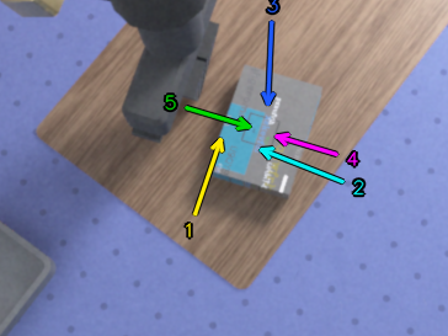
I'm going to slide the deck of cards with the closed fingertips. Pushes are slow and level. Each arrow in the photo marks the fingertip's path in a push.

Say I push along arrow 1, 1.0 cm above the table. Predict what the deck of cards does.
It slides, and turns clockwise by about 20° (seen from above).
